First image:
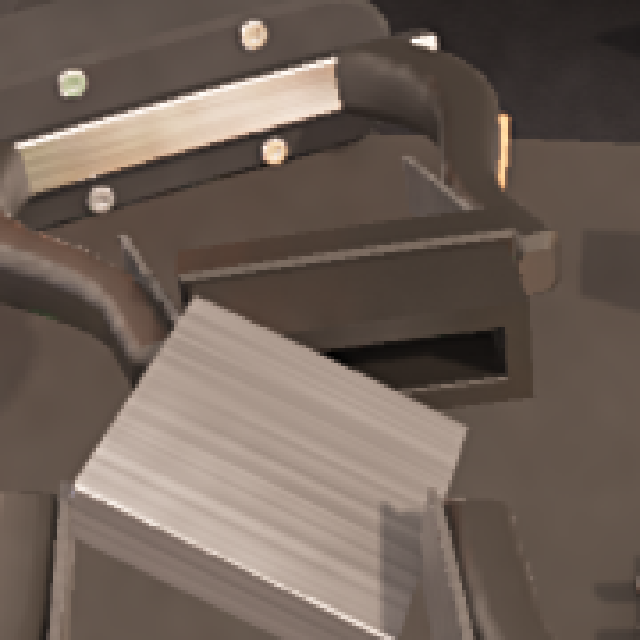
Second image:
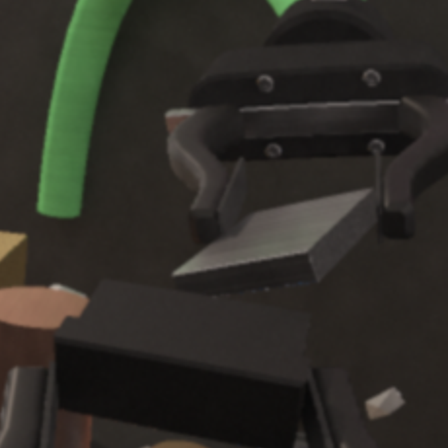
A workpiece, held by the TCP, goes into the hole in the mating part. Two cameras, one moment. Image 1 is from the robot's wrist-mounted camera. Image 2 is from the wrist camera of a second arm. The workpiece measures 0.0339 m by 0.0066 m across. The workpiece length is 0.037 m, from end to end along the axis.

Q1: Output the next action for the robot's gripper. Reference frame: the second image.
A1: Tilt the workpiece's tail end 18° left and 5° to the far side, pivoting on its leading end. Twist it 28° counterclockwise, as seen from its tail end. Move the workpiece 3.8 mm left and 7.0 mm to the far side. Then push it straight in.
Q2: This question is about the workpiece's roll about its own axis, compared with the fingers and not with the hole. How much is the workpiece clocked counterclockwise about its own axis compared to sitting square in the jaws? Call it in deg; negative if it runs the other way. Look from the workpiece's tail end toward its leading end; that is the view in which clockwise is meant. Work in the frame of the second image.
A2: -16
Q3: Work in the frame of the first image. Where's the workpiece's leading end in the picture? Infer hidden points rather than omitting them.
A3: (322, 381)
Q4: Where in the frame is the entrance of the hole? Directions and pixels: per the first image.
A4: (365, 371)
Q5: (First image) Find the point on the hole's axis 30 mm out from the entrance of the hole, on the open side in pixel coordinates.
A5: (391, 520)
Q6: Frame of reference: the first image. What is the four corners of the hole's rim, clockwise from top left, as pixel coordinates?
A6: (222, 366), (503, 329), (506, 377), (231, 414)
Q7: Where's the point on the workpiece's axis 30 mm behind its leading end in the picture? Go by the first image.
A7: (244, 543)
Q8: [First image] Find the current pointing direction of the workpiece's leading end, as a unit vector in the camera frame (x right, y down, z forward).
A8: [0.36, -0.65, 0.67]
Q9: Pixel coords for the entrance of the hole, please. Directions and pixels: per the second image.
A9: (202, 324)
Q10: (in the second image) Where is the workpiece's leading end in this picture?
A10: (241, 277)
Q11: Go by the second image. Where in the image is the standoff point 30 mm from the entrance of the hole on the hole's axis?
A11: (230, 254)
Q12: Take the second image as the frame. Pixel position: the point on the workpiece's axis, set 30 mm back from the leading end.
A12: (303, 223)
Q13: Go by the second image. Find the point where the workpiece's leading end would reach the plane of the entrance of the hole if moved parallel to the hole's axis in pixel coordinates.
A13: (231, 304)
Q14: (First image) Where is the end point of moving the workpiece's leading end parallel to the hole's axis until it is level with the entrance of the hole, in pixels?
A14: (316, 335)
